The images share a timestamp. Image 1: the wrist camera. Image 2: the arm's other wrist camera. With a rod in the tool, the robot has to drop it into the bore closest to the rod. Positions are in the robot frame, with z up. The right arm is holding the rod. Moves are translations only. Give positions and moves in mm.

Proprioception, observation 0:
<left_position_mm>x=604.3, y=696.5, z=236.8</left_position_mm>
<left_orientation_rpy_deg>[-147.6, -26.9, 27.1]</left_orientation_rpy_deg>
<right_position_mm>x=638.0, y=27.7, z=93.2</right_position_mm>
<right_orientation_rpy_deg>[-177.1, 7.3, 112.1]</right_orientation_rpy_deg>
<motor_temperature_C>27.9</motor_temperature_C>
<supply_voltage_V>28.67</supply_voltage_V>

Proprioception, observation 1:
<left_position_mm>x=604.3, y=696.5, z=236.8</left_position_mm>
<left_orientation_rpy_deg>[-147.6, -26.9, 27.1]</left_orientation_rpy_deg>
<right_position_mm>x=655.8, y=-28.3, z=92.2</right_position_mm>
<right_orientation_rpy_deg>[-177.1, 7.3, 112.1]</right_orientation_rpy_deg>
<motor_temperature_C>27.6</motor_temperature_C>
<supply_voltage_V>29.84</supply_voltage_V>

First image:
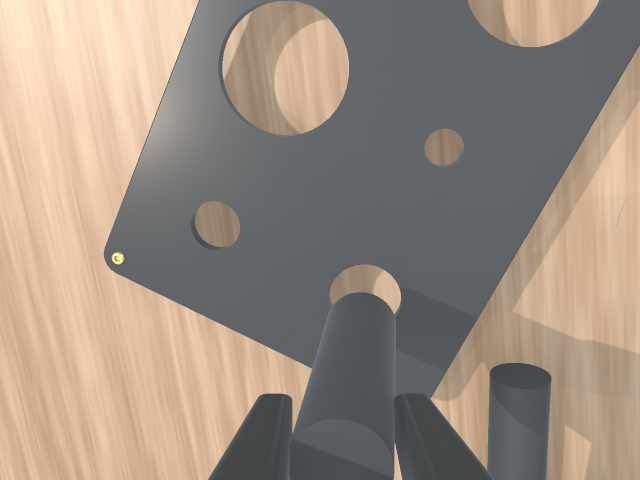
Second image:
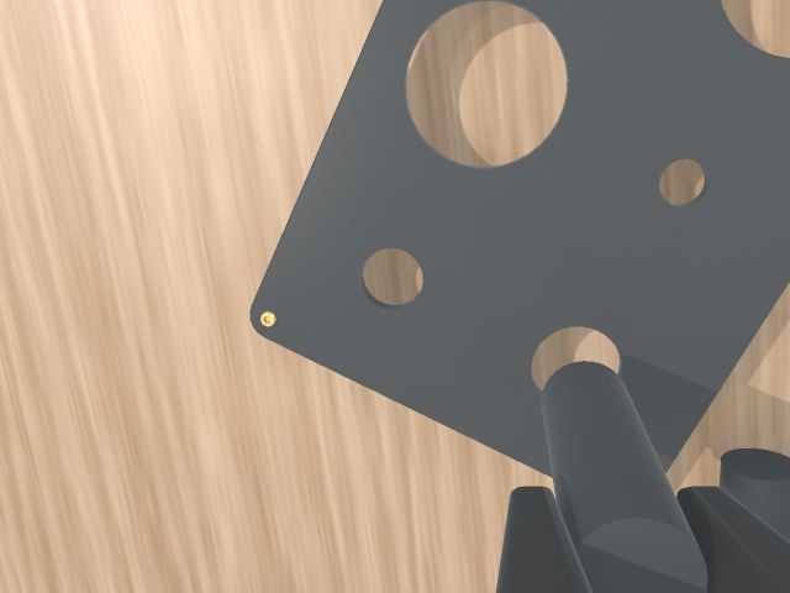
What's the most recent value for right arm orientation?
[-177.1, 7.3, 112.1]

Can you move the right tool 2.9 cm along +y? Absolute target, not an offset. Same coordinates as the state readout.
x=655.8, y=0.7, z=92.2
